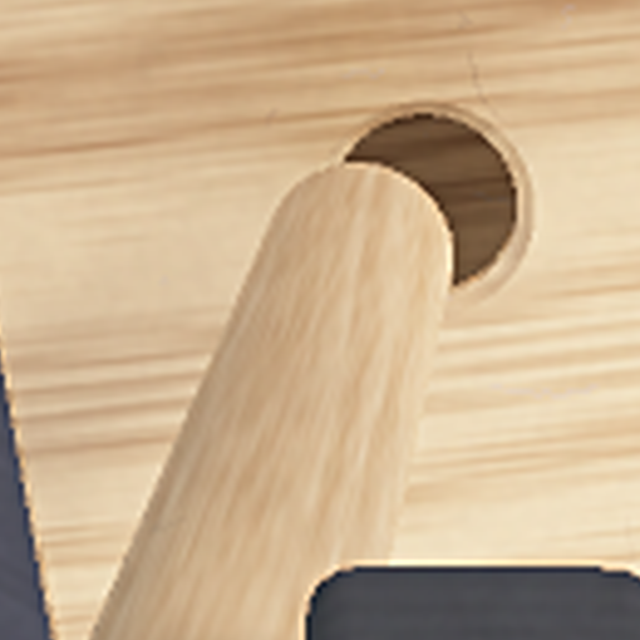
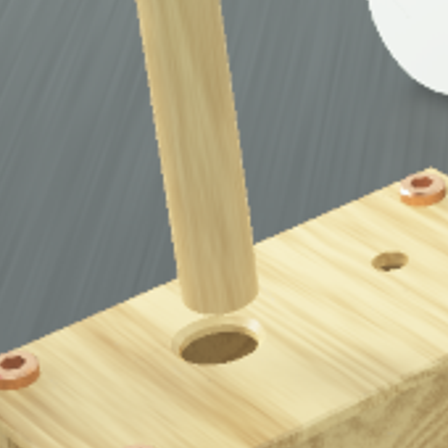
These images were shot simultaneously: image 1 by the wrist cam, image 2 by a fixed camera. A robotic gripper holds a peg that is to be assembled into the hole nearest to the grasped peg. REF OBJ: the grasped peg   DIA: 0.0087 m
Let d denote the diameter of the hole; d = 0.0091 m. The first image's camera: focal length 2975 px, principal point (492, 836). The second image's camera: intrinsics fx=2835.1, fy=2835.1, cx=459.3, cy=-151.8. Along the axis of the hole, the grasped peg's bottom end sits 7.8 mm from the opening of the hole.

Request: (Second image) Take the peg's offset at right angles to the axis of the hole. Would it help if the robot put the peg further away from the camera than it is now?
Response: Yes
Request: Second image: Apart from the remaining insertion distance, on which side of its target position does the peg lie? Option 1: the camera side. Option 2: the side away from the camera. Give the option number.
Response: 1
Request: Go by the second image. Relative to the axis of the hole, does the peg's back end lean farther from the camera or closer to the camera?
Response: closer
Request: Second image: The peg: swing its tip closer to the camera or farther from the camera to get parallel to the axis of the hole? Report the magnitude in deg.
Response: closer, 5 deg
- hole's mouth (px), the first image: (424, 211)
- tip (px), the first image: (358, 256)
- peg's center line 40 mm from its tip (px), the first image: (256, 575)
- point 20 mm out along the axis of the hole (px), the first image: (430, 352)
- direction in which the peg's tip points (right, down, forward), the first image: [0.05, -0.45, 0.89]
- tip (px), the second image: (220, 291)
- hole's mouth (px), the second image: (218, 339)
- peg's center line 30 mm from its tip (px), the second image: (187, 61)
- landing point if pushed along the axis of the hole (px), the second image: (228, 351)
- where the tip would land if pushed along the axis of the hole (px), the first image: (359, 206)
